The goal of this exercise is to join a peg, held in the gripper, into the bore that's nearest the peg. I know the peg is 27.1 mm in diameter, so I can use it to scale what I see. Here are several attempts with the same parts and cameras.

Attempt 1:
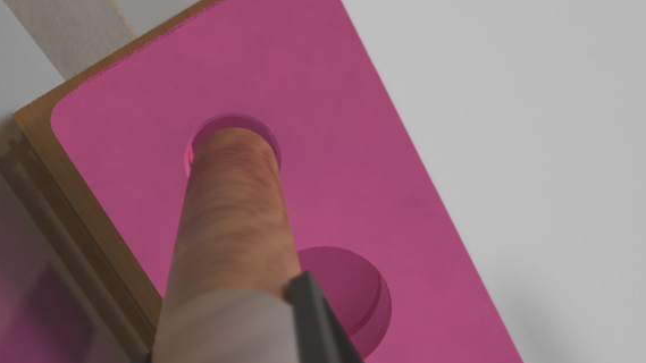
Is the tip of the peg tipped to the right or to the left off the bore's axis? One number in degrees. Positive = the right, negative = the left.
0.0
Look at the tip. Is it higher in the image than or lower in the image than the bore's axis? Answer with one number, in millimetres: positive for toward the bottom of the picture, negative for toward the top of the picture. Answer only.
0.0
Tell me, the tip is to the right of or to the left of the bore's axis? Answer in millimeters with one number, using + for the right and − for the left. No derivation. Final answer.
0.5
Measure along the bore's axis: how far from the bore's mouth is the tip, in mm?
Unclear when looking along the axis: probably 1 to 27 mm. A side view would help.

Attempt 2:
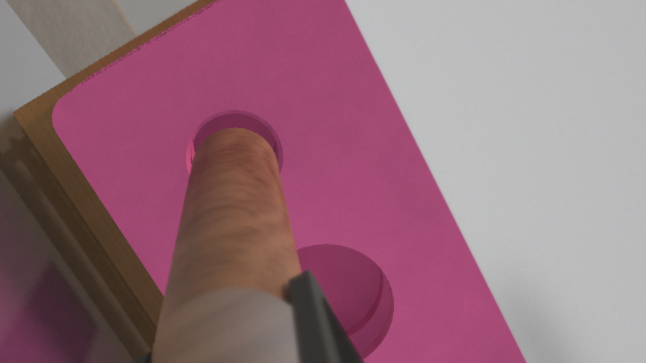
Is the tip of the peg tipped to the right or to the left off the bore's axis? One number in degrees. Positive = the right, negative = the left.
0.0
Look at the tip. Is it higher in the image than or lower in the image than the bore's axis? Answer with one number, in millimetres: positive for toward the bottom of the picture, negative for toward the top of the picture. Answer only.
1.0
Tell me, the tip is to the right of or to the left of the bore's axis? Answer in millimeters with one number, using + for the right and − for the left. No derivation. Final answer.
0.1
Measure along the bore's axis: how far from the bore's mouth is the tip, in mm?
Unclear when looking along the axis: probably 1 to 27 mm. A side view would help.

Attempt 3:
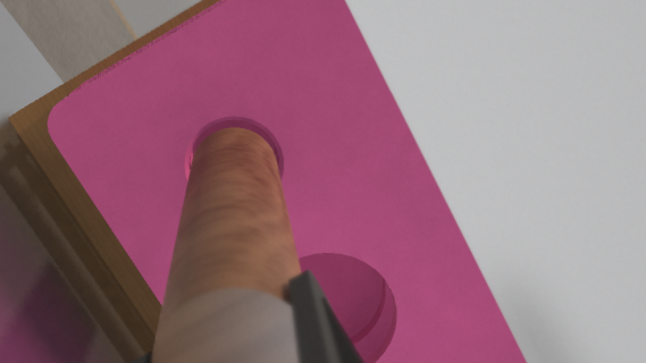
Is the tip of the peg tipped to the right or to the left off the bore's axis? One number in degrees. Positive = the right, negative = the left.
0.0
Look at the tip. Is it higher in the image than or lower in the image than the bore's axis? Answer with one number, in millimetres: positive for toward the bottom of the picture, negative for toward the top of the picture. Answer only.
0.0
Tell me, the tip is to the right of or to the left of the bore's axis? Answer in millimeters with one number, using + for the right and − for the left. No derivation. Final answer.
0.0
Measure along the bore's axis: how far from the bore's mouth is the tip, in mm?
Unclear when looking along the axis: probably 0 to 21 mm. A side view would help.

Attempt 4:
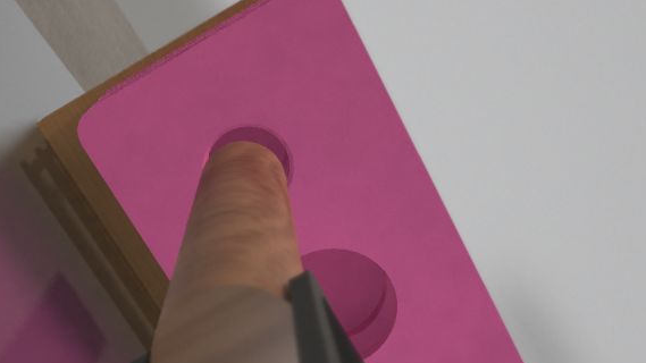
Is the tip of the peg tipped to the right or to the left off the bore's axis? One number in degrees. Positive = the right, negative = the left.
1.4
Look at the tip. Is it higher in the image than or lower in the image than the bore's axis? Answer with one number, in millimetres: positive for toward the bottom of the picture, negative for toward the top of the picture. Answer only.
-2.1
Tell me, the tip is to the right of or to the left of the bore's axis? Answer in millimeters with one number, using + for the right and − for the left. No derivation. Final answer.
-2.1
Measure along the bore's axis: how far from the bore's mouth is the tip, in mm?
Unclear when looking along the axis: probably 15 to 43 mm. A side view would help.

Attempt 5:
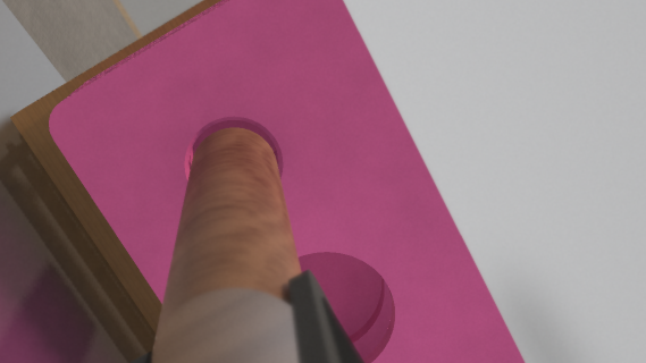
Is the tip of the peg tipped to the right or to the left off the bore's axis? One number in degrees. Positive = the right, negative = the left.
-0.3
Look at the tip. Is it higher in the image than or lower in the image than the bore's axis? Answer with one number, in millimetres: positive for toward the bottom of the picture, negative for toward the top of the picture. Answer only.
-0.5
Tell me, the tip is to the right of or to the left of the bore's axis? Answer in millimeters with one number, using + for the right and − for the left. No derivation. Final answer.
0.2
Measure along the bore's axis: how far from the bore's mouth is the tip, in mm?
Unclear when looking along the axis: probably 0 to 23 mm. A side view would help.

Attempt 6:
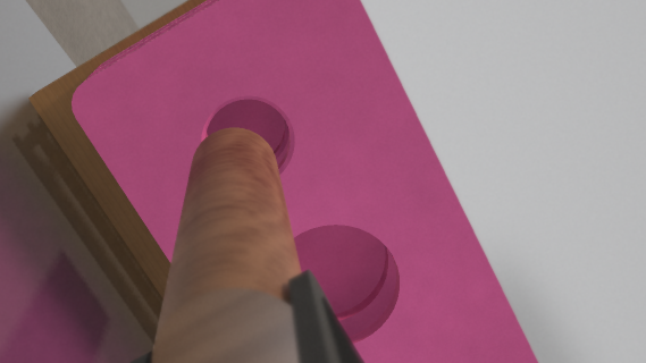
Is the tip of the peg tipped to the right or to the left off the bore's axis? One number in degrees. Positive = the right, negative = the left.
0.8
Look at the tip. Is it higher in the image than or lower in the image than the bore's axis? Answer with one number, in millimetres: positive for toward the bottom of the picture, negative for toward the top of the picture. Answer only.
3.2
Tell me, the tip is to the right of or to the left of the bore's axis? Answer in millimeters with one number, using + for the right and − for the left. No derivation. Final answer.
-5.0
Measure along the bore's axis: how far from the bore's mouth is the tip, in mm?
Unclear when looking along the axis: probably 11 to 39 mm. A side view would help.

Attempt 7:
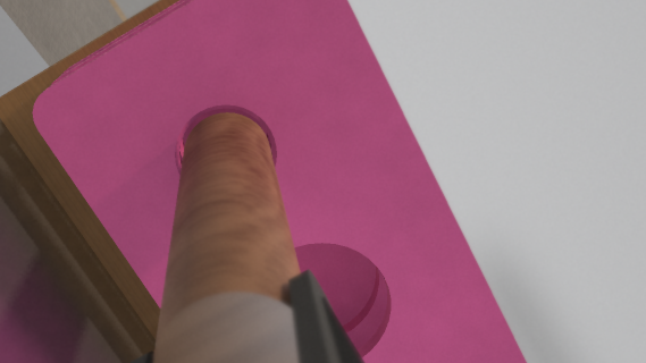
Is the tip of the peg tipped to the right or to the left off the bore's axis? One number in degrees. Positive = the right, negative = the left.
0.2
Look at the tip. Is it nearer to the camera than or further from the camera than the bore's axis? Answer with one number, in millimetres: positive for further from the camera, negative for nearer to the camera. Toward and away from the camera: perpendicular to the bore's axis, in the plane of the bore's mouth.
-0.2
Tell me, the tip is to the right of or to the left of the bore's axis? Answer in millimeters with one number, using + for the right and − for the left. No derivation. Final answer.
0.4
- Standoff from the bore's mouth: 0.7 mm

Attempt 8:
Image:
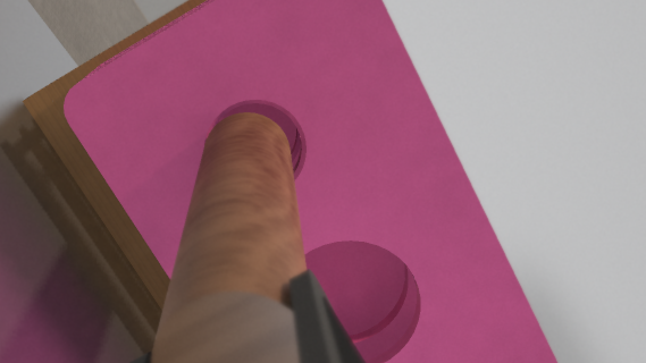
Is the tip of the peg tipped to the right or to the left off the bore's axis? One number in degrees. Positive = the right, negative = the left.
1.1
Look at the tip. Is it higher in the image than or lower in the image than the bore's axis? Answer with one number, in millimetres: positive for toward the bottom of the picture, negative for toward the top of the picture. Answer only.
1.3
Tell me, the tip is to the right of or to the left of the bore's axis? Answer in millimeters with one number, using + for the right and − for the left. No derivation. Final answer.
-2.6
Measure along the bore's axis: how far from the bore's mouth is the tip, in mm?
Unclear when looking along the axis: probably 0 to 15 mm. A side view would help.
